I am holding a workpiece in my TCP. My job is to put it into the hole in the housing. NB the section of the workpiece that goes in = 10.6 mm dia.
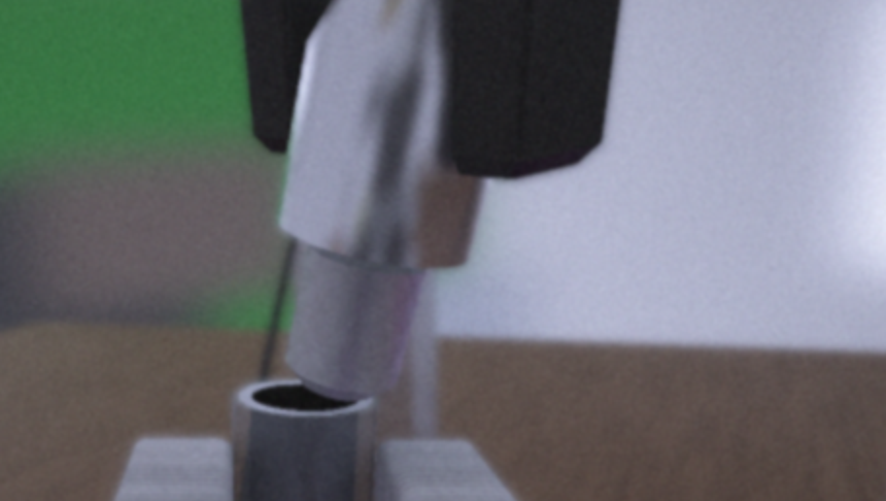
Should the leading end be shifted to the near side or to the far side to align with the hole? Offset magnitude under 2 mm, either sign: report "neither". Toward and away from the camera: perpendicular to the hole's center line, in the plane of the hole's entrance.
far side
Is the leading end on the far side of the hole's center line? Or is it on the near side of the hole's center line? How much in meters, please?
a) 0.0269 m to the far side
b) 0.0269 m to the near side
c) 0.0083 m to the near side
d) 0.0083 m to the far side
c
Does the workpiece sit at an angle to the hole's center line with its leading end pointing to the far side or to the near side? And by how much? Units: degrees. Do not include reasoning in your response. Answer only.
9° to the far side
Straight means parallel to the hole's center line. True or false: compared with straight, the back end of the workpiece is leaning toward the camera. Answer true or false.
true
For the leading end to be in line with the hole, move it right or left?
left
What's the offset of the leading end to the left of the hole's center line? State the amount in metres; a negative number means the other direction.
-0.0032
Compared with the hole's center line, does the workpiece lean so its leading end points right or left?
left
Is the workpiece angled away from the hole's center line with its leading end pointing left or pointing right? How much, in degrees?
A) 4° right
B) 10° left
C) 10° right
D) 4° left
B
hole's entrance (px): (304, 397)
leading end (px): (337, 383)
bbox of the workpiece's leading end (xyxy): [299, 366, 376, 401]
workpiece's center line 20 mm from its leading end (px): (388, 165)
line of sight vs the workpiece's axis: 67°
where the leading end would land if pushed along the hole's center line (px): (336, 421)
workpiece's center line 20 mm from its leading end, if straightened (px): (347, 158)
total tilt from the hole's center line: 13°
